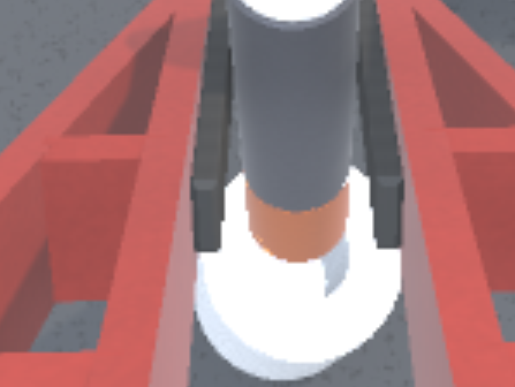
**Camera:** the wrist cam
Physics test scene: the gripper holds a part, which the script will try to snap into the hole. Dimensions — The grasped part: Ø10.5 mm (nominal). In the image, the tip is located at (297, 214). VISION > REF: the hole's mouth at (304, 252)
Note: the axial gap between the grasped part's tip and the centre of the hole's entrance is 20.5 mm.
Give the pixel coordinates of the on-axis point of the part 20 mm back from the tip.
(295, 121)

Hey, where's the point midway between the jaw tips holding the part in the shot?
(293, 16)

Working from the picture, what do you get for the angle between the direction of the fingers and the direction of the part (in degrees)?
61

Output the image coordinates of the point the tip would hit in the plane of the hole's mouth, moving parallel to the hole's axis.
(276, 251)

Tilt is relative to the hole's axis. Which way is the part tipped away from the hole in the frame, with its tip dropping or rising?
dropping

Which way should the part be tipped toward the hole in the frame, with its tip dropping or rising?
rising

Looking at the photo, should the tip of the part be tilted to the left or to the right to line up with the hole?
To the left.

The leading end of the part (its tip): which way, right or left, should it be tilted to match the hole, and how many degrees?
Left, 7°

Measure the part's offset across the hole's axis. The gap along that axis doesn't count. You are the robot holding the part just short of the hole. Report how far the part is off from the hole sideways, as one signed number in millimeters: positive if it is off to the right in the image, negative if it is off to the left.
-3.3 mm

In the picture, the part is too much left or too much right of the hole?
Too much left
